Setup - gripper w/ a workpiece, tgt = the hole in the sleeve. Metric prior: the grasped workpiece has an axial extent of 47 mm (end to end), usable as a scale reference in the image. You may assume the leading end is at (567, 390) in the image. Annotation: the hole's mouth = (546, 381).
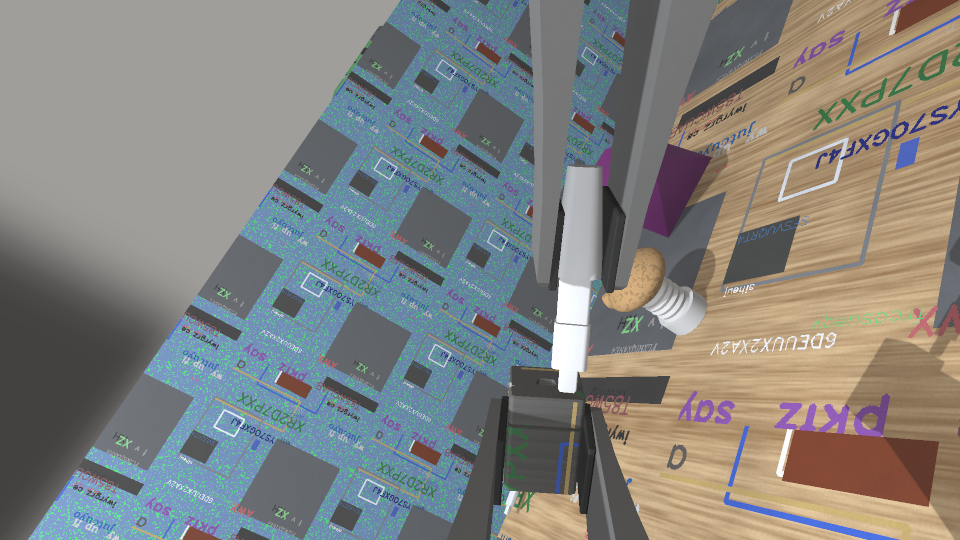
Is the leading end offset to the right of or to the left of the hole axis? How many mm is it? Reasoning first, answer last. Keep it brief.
Leading end at (567, 390), hole at (546, 381)
Gap along the axis ≈ 0.7 mm
Pushed straight in, it lands at (566, 393)
Its miss has a component of 21.7 px right
Scale that way ≈ 4.71 px/mm
Offset = 21.7 / 4.71 = 4.6 mm
=> Right, 4.6 mm
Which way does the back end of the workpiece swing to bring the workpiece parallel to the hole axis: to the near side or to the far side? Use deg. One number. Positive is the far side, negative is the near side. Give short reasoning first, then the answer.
Leading end at (567, 390)
30 mm back along its center line: (578, 253)
If it were straight, that would be at (580, 253)
The difference has a component of 0.3 px to the far side
At about 1.39 px/mm, that's 0.3 / 1.39 = 0.2 mm
Its back end leans asin(0.2 / 30) = 0° that way
=> 0
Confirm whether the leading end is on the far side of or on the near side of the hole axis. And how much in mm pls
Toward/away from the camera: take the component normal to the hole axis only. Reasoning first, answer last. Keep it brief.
Leading end at (567, 390), hole at (546, 381)
Gap along the axis ≈ 0.7 mm
Pushed straight in, it lands at (566, 393)
Its miss has a component of 8.9 px to the near side
Scale that way ≈ 2.28 px/mm
Offset = 8.9 / 2.28 = 3.9 mm
=> Near side, 3.9 mm
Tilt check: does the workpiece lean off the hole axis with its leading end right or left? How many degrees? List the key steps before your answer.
Leading end at (567, 390)
30 mm back along its center line: (578, 253)
If it were straight, that would be at (580, 253)
The difference has a component of 2.7 px left
At about 5.21 px/mm, that's 2.7 / 5.21 = 0.5 mm
Its back end leans asin(0.5 / 30) = 1° that way, so its leading end points right
=> Right, 1°
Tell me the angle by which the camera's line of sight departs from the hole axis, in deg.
62°
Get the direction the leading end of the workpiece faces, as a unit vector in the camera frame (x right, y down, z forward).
[-0.03, 0.95, 0.30]
